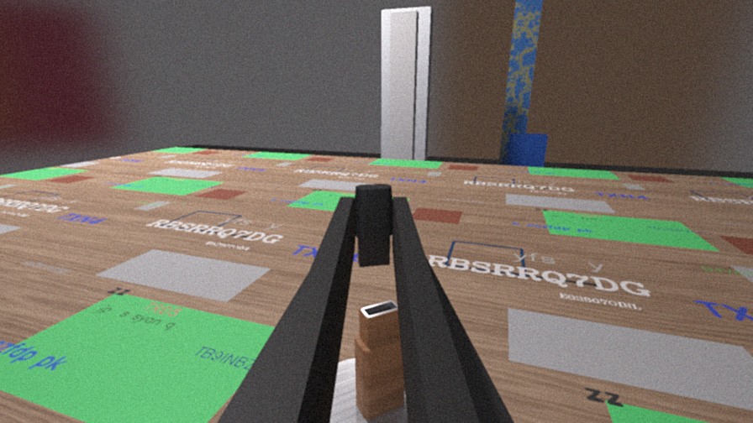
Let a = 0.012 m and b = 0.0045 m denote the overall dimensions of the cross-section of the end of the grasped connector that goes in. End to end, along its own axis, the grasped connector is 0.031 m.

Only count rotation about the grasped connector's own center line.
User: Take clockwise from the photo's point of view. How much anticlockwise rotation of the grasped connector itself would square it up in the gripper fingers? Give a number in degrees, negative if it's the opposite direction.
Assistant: -11

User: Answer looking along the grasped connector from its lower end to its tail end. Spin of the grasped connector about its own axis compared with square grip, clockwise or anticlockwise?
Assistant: clockwise

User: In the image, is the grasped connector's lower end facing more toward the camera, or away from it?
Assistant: away
